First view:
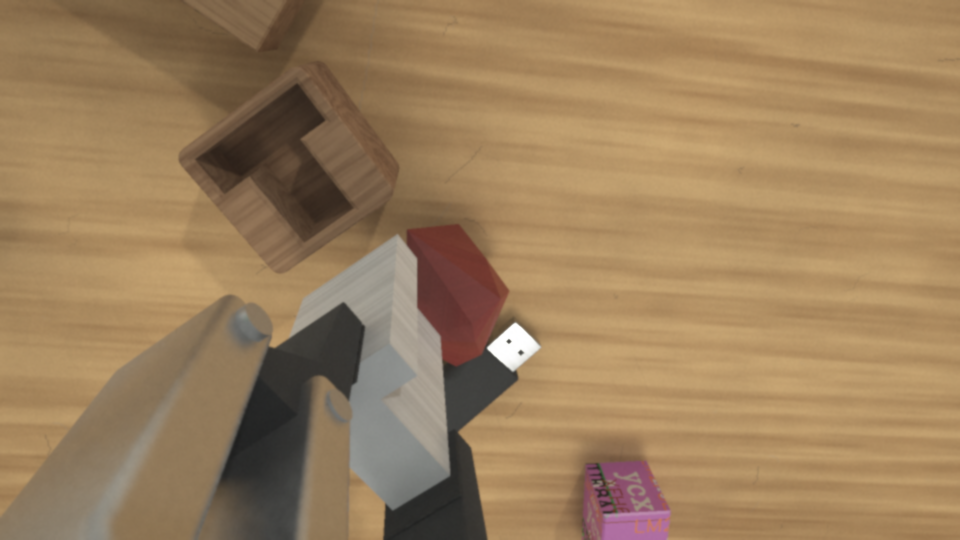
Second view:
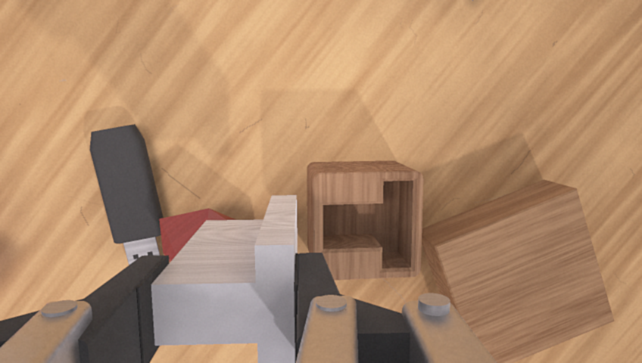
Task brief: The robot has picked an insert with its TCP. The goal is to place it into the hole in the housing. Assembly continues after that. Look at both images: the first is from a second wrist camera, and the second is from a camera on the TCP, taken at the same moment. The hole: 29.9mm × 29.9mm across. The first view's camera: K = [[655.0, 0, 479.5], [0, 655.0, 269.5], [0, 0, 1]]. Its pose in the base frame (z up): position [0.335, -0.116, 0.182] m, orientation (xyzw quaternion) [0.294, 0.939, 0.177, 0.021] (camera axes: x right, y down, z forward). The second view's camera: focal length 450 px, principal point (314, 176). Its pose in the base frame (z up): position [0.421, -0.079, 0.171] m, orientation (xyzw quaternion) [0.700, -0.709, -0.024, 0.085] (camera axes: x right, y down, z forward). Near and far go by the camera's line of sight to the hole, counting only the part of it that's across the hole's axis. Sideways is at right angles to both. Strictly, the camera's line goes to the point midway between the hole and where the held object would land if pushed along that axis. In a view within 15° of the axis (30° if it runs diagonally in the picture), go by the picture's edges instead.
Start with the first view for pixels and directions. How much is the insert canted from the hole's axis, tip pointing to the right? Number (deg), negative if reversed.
-3
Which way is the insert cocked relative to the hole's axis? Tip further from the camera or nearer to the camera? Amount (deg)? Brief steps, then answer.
Tip at (385, 309)
50 mm back along its center line: (373, 441)
If it were straight, that would be at (365, 429)
The difference has a component of 9.1 px further from the camera
At about 5.21 px/mm, that's 9.1 / 5.21 = 1.7 mm
Its back end leans asin(1.7 / 50) = 2° that way, so its tip points nearer to the camera
Final answer: nearer, 2 degrees
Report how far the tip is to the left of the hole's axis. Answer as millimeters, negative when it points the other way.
-33.2
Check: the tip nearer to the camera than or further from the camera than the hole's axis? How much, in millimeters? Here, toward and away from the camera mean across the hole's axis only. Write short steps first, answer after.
The first view: tip at (385, 309), hole at (287, 176)
The second view: tip at (252, 239), hole at (368, 226)
Let g be the gap along the axis, d the offset away from the first view's camera, and s the offset to the right in the first view
s ≈ 33.2 mm
In the first view it looks 7.1 mm out along the axis: 0.3 g + 0.89 d - 0.34 s = 7.1
In the second view it looks -18.2 mm out along the axis: 0.33 g - 0.94 d - 0.13 s = -18.2
Solving: g = 8.6 mm, d = 17.8 mm
Final answer: further, 17.8 mm
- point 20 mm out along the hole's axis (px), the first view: (266, 196)
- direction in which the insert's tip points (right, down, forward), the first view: [-0.09, -0.39, 0.92]
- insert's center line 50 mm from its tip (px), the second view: (224, 313)
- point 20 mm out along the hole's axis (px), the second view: (382, 245)
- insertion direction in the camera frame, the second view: [-0.09, -0.15, 0.98]
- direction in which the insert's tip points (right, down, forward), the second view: [-0.03, -0.15, 0.99]
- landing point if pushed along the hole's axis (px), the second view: (253, 232)
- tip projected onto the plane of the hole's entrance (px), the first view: (388, 296)
